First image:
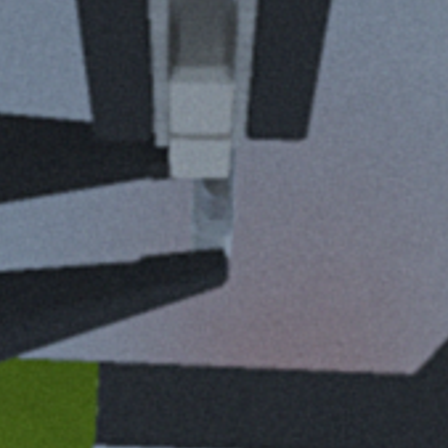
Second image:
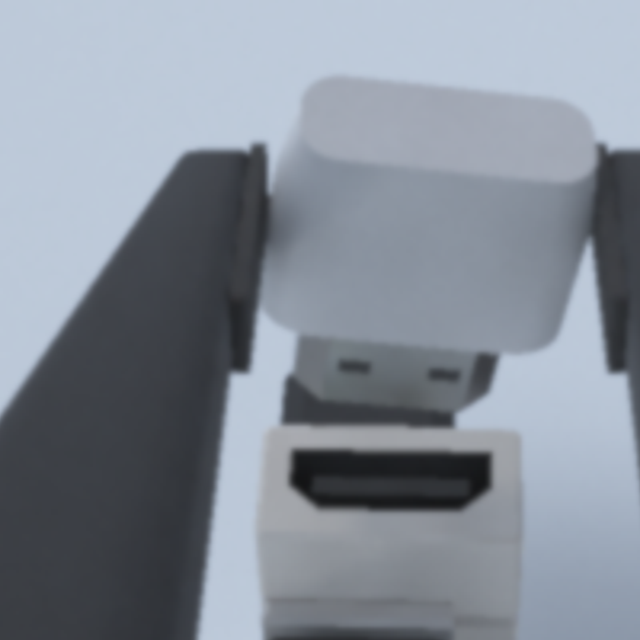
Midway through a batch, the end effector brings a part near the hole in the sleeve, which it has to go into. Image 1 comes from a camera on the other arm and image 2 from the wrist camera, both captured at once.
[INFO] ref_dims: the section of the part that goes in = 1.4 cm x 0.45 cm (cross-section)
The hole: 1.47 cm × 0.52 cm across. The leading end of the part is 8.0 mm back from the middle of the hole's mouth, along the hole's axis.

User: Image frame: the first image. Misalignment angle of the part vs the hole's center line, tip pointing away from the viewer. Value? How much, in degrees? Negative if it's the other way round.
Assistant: -9
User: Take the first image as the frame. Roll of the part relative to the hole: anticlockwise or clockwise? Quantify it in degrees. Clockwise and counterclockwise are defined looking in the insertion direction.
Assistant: Anticlockwise, 1 degree
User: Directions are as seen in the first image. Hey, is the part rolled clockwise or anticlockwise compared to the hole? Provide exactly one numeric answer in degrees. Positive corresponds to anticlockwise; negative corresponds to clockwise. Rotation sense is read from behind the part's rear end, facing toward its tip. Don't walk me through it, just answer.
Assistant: 1
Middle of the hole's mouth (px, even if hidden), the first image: x=200, y=131
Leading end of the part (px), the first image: x=214, y=161
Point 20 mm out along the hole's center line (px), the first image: x=198, y=200
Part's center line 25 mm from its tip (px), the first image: x=211, y=222
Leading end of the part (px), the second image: x=390, y=381
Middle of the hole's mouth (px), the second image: x=390, y=480
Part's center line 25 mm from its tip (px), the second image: x=446, y=139
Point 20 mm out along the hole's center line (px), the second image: x=387, y=302
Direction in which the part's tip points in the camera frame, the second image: [-0.15, 0.75, 0.64]
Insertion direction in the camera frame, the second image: [0.00, 0.76, 0.65]
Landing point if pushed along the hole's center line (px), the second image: x=391, y=448
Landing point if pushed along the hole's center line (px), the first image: x=216, y=131
